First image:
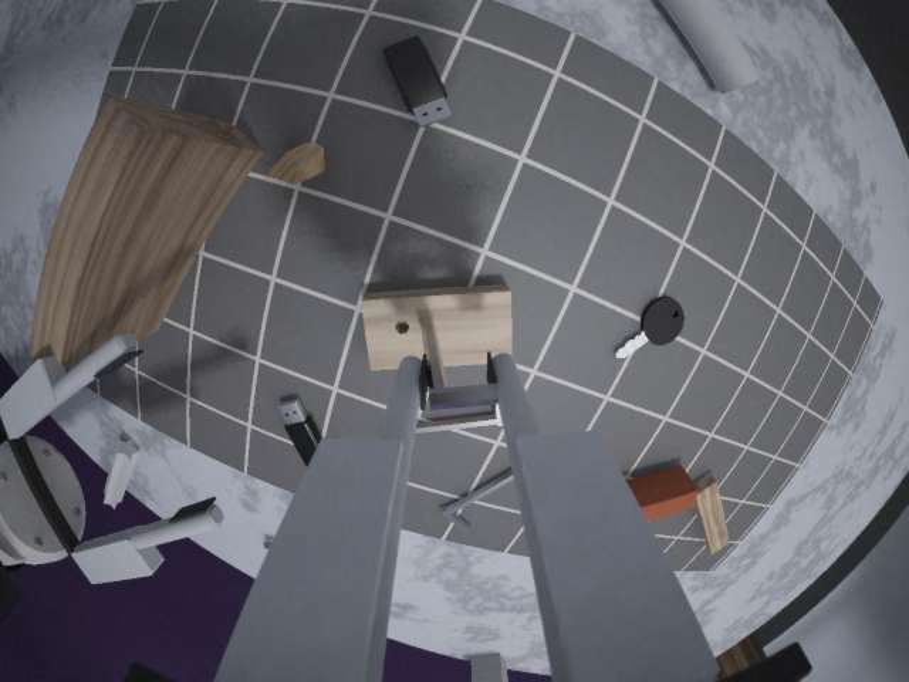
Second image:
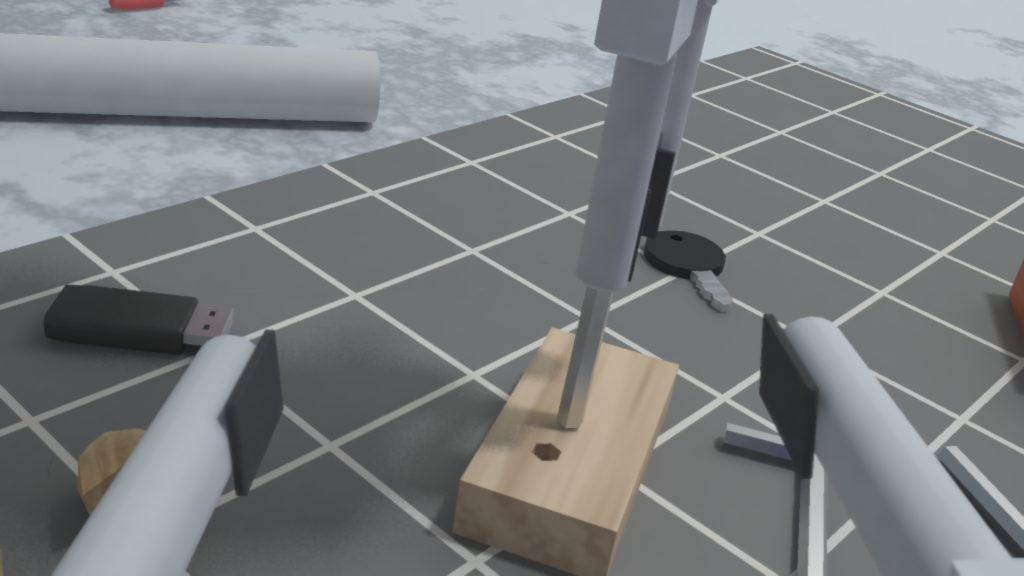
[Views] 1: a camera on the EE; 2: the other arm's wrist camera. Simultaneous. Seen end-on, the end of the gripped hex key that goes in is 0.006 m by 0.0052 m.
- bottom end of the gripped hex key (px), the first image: [428, 329]
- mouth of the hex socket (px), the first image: [402, 327]
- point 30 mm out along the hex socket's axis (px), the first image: [391, 353]
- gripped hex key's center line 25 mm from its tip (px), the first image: [432, 351]
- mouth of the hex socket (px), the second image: [546, 451]
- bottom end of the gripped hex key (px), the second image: [569, 422]
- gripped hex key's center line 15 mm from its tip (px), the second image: [583, 362]
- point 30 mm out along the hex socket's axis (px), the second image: [570, 331]
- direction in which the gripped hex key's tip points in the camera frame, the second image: [-0.18, 0.90, 0.41]
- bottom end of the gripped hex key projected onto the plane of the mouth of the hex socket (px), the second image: [568, 424]
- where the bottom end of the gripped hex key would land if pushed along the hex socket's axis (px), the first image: [428, 329]
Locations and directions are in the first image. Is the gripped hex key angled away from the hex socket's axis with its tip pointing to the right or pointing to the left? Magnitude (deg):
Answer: 6 degrees left
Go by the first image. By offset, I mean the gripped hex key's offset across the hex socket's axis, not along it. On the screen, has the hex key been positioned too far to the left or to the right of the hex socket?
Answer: It has been positioned too far to the right.
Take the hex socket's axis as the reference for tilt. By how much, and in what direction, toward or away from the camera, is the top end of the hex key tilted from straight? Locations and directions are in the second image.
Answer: 6° away from the camera
